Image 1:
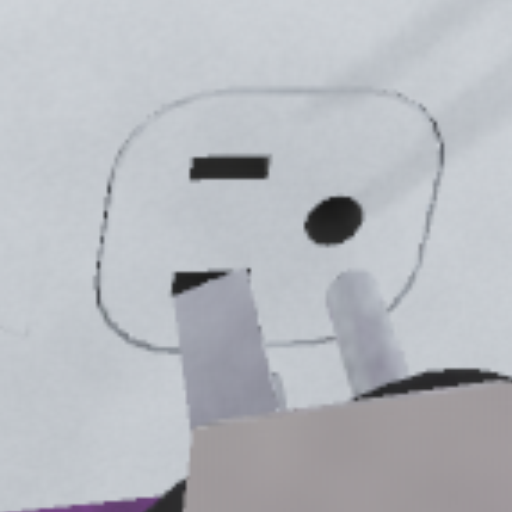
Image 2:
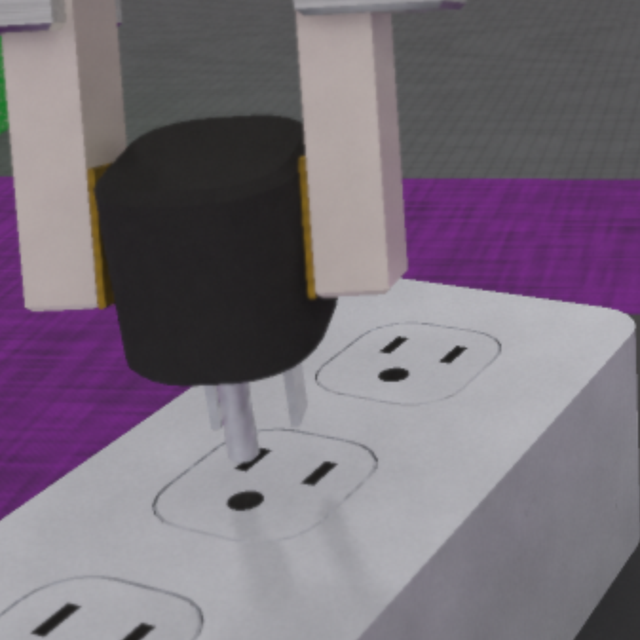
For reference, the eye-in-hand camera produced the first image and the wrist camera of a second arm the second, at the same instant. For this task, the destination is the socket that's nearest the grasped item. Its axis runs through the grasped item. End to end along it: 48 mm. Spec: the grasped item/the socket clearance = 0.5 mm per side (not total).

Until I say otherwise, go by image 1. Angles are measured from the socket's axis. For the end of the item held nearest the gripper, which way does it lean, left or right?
right

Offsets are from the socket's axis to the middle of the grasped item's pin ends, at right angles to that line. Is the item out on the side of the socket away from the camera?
Yes

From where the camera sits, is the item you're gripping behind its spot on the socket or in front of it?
Behind

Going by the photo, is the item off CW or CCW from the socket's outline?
It's off 22° CCW.

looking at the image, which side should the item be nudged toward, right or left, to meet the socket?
right

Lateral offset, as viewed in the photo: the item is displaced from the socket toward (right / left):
Left

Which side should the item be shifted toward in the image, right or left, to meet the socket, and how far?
Right, 0.6 mm
